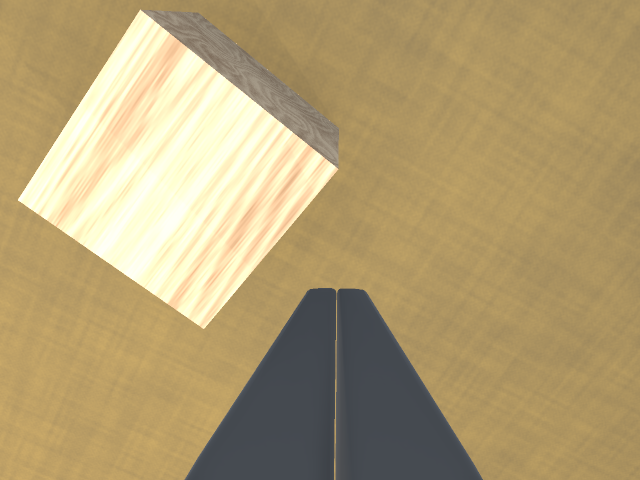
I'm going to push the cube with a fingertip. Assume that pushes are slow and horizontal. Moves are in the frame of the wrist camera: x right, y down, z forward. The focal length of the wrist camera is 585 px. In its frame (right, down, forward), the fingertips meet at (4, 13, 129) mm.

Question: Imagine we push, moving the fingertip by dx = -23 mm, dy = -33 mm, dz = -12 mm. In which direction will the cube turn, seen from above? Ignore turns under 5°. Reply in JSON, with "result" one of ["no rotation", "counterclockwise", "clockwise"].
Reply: {"result": "counterclockwise"}

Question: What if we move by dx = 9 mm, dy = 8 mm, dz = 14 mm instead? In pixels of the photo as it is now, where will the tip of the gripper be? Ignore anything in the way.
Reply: (373, 324)

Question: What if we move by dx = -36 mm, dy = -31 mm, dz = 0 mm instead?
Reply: (172, 155)

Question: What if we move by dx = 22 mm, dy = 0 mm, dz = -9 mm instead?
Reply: (445, 301)

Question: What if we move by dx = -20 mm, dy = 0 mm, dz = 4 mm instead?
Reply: (246, 293)
